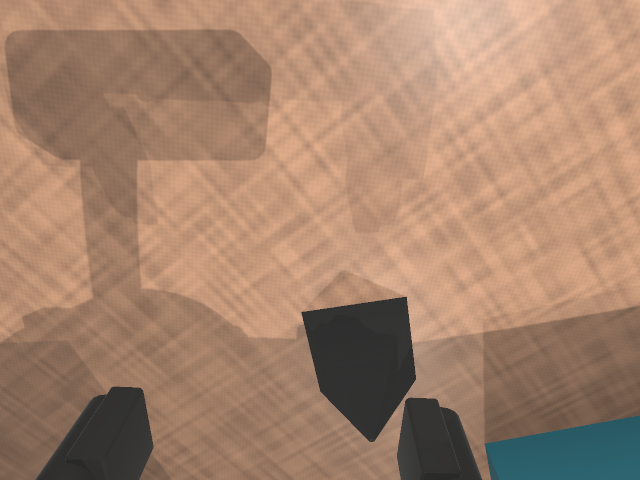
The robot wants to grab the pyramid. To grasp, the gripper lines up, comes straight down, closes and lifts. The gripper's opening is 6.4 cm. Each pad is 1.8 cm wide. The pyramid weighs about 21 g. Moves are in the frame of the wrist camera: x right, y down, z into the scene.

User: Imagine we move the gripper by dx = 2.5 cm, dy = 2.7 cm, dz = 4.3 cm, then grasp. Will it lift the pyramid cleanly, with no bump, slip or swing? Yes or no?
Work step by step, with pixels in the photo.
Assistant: Open fingertips: [267, 442] and [445, 448]
Their height above the table: 2.5 cm
Way in: clear.
Between the pads: nothing. They close 0.5 cm to the side of it.
Answer: No

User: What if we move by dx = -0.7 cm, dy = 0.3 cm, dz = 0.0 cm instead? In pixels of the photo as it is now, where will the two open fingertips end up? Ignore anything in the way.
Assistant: [123, 430] and [374, 439]

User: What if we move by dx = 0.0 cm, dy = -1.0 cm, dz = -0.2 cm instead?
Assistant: [144, 382] and [401, 392]

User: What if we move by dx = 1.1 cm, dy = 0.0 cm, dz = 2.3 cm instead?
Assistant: [216, 386] and [422, 394]
